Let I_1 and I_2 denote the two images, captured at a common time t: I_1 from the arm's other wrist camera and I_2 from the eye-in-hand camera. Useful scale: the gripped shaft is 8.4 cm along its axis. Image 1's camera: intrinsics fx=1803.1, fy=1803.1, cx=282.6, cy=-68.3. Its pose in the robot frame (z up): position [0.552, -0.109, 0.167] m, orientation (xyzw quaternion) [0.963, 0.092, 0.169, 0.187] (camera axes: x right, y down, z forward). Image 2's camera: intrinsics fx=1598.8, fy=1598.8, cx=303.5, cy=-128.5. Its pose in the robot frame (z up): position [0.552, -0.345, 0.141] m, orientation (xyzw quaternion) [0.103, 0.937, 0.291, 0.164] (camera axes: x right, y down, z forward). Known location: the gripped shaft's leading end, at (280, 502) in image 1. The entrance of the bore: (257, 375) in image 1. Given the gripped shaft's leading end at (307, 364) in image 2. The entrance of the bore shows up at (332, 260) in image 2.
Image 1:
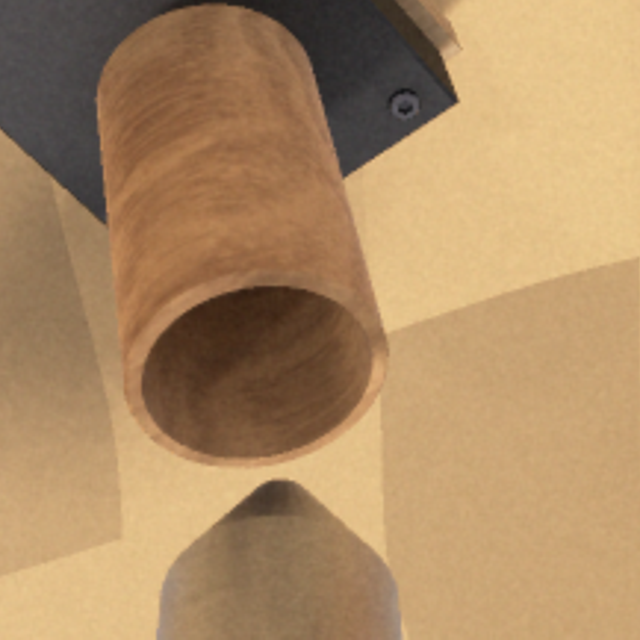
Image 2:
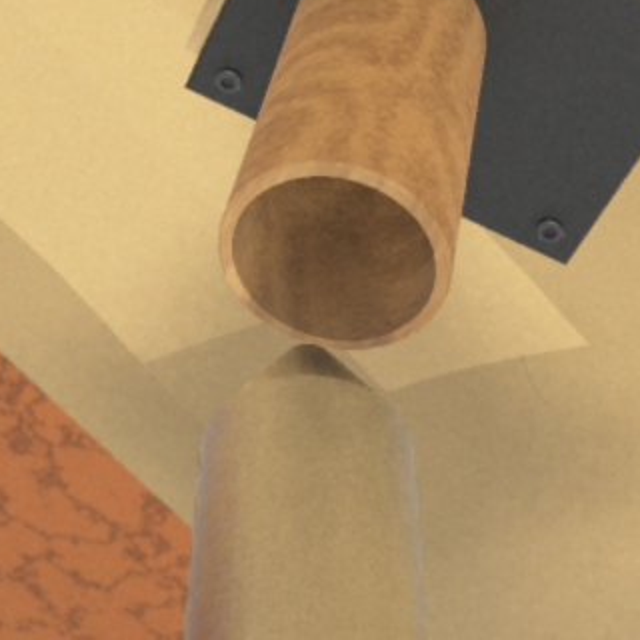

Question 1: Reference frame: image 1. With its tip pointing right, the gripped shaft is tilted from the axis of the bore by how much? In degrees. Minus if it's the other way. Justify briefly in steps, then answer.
Tip at (280, 502)
10 mm back along its center line: (279, 582)
If it were straight, that would be at (296, 587)
The difference has a component of 15.5 px left
At about 11.07 px/mm, that's 15.5 / 11.07 = 1.4 mm
Its back end leans asin(1.4 / 10) = 8° that way, so its tip points right
Final answer: +8
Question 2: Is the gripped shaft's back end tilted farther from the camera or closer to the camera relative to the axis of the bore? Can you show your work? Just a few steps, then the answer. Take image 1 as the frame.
If it were straight, the gripped shaft would be seen about 49° from end-on
It's seen about 44° from end-on
Its back end leans 49 - 44 = 5° closer to the camera, so its tip points farther from the camera
Final answer: closer
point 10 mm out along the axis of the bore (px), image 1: (271, 447)
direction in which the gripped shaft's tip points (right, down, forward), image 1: [0.01, -0.44, 0.90]
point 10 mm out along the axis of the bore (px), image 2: (318, 319)
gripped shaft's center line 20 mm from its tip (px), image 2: (306, 513)
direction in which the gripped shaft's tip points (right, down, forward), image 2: [0.01, -0.44, 0.90]
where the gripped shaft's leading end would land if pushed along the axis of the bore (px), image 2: (333, 260)
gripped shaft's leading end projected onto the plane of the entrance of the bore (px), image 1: (257, 375)
